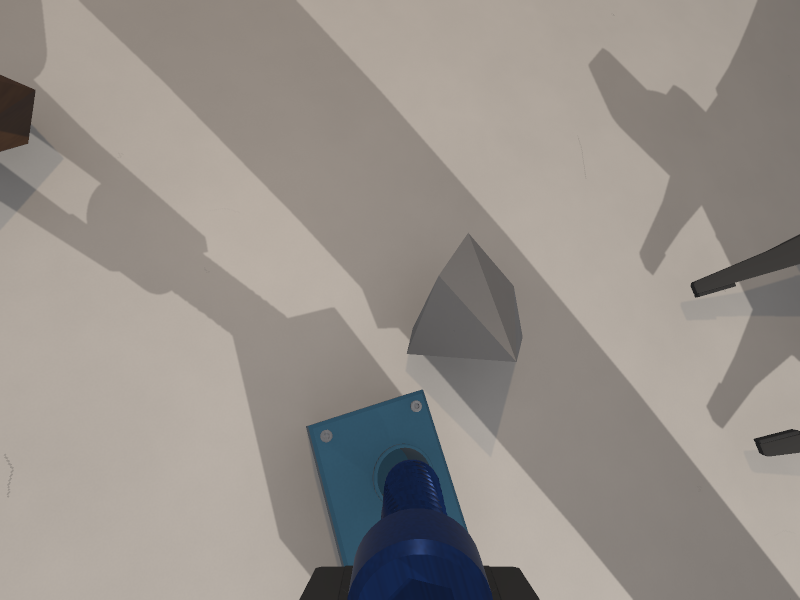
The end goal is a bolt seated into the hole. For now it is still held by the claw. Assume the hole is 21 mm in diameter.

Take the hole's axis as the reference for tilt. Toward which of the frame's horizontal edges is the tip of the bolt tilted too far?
Toward the top edge
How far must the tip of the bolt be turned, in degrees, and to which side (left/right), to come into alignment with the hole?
12 degrees, left
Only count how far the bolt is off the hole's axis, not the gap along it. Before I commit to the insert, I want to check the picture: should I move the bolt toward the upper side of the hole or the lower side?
Move it toward the upper side in the picture.
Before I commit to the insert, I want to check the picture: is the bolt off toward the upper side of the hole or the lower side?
It's off toward the lower side in the picture.
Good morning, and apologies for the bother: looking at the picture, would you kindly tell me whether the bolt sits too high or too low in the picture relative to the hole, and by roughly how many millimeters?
Too low, by 1.8 mm
